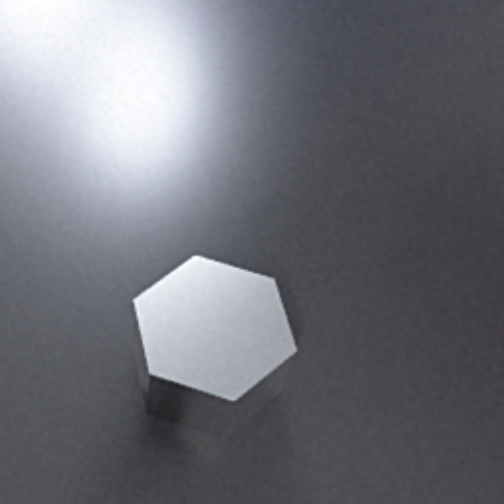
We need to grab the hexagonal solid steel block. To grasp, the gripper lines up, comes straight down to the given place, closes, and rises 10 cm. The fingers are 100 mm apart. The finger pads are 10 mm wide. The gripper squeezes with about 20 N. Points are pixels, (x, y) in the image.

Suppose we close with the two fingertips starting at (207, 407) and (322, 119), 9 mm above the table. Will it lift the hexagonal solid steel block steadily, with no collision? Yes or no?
No
